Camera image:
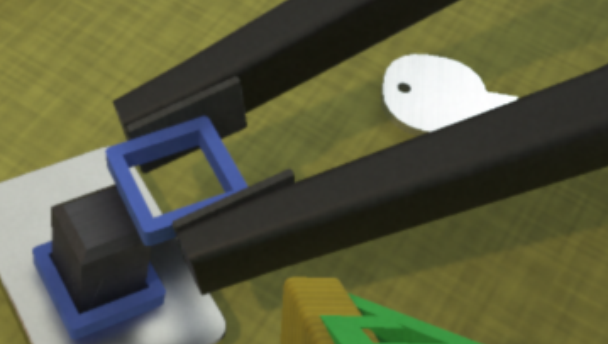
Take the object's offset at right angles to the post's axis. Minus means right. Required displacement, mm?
15 mm
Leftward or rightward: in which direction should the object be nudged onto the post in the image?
Leftward
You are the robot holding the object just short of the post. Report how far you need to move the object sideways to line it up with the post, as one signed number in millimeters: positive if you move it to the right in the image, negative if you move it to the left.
-15 mm
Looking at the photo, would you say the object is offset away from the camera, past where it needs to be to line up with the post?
Yes
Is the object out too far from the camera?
Yes
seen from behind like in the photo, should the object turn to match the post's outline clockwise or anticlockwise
anticlockwise
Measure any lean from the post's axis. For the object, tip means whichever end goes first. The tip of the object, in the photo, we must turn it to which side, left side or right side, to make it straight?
left
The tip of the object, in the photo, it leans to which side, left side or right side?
right
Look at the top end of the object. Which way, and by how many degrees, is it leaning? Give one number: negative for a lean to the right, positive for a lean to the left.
+6°
